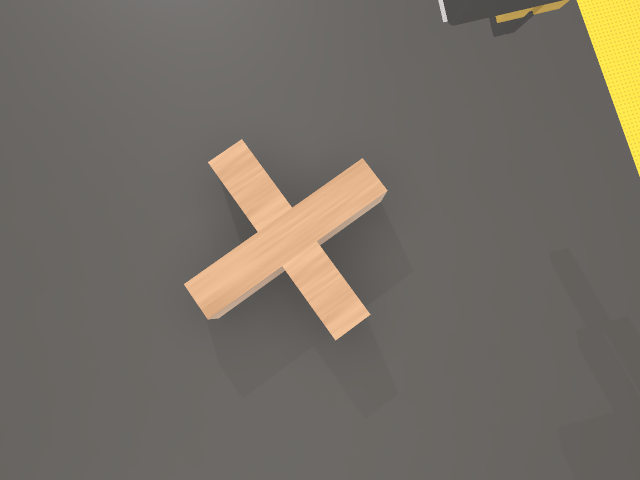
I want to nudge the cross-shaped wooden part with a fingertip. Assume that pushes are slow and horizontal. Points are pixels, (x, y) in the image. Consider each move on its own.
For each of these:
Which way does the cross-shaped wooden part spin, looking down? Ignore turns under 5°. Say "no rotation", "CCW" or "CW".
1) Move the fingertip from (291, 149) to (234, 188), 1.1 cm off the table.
CCW
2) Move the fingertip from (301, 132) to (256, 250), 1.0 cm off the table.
CCW
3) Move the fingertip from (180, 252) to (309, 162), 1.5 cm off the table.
CW
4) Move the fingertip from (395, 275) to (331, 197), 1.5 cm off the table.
CCW
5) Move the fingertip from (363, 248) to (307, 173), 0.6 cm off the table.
CCW
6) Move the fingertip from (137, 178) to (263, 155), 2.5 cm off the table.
CW
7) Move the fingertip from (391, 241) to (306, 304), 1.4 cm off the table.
CW
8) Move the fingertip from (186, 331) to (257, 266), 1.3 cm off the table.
no rotation
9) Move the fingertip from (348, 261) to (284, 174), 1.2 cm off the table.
CCW
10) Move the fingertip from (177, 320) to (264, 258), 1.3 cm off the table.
no rotation
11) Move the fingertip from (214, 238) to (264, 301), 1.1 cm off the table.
CCW
